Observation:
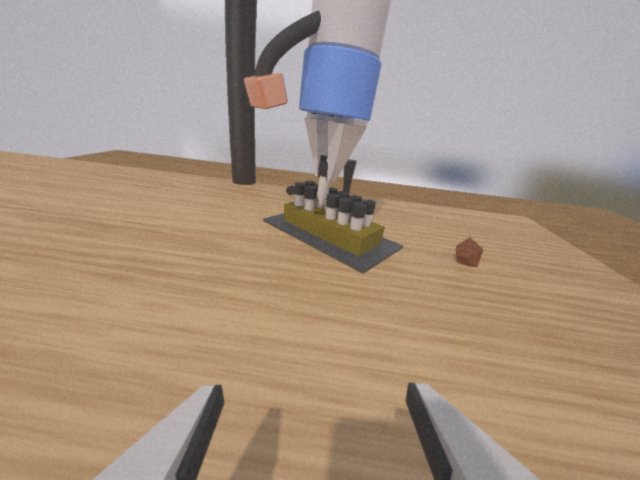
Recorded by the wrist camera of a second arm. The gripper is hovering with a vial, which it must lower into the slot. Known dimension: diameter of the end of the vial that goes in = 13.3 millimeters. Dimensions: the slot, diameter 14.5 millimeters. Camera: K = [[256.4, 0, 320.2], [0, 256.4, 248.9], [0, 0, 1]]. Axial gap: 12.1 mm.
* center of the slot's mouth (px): (319, 212)
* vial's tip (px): (321, 204)
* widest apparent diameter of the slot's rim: 11 px
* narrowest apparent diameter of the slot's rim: 4 px
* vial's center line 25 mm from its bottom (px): (324, 185)
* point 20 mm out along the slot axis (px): (321, 197)
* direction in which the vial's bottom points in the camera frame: [-0.15, 0.83, 0.54]
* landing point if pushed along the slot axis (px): (320, 213)
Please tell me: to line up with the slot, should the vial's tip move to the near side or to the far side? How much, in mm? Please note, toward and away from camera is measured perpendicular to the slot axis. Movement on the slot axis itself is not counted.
Unclear from this view: probably between 6.0 mm to the near side and 10.0 mm to the far side. I'd look again from closer, or from another side.
